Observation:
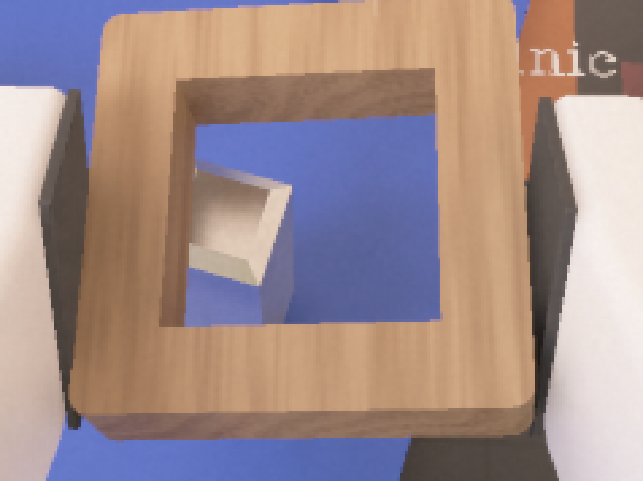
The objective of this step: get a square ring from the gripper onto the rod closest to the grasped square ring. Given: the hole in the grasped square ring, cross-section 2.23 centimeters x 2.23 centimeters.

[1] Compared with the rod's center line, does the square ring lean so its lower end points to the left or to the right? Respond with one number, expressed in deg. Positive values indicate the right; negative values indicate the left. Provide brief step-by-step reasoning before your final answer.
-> Lower end at (314, 234)
10 mm back along its center line: (299, 188)
If it were straight, that would be at (316, 193)
The difference has a component of 16.2 px to the left
At about 12.32 px/mm, that's 16.2 / 12.32 = 1.3 mm
Its rear end leans asin(1.3 / 10) = 7° that way, so its lower end points to the right
=> 7
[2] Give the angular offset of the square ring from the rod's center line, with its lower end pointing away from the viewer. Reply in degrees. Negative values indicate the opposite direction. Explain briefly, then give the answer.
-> Lower end at (314, 234)
10 mm back along its center line: (299, 188)
If it were straight, that would be at (316, 193)
The difference has a component of 6.6 px away from the viewer
At about 11.52 px/mm, that's 6.6 / 11.52 = 0.6 mm
Its rear end leans asin(0.6 / 10) = 3° that way, so its lower end points toward the viewer
=> -3
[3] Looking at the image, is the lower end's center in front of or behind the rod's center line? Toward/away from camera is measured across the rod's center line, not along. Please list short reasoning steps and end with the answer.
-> Lower end at (314, 234), rod at (222, 214)
Gap along the axis ≈ 9.9 mm
Pushed straight on, it lands at (313, 269)
Its miss has a component of 60.8 px toward the viewer
Scale that way ≈ 9.98 px/mm
Offset = 60.8 / 9.98 = 6.1 mm
=> in front
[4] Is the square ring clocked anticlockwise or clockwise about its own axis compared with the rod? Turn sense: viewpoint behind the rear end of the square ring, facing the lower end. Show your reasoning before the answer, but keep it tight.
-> Across its lower end, its midline runs from (113, 240) to (523, 227)
Matched to the rod, that would run from (125, 189) to (518, 282)
So it's rolled about 16° anticlockwise
=> anticlockwise
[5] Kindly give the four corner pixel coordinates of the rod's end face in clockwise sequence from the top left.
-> (197, 169), (270, 190), (247, 260), (173, 238)
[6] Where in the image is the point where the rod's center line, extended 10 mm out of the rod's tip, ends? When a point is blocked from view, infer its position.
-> (216, 175)
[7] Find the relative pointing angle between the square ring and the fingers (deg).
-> 62°
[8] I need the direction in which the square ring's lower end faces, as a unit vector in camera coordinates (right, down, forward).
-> [0.13, 0.43, 0.89]
